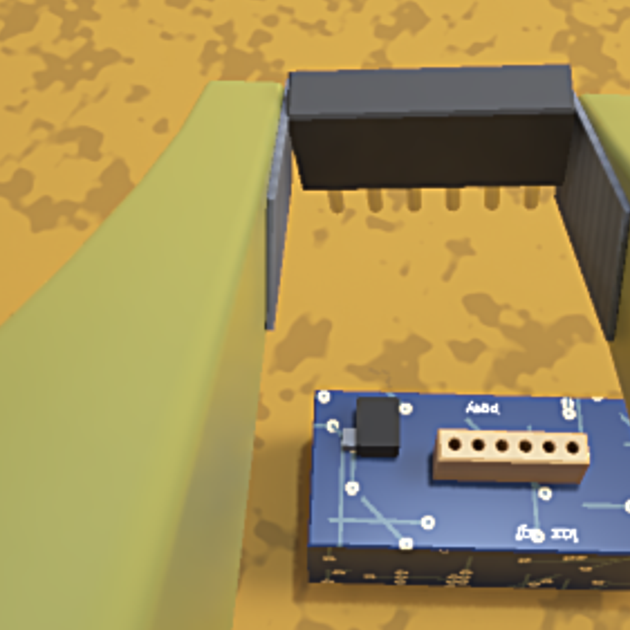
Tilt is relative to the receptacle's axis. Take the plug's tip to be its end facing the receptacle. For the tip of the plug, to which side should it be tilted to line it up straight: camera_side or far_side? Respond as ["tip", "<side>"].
["tip", "camera_side"]
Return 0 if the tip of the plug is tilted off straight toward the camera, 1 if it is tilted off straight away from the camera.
1
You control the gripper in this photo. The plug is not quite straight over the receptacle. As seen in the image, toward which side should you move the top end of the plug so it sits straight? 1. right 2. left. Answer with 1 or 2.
1
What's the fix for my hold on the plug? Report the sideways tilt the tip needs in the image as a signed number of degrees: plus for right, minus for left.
-4°
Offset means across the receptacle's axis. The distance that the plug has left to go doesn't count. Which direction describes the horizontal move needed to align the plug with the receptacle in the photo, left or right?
Right
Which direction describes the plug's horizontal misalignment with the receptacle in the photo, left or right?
Left
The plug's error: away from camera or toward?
Toward the camera.
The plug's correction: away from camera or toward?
Away from the camera.
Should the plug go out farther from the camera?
Yes
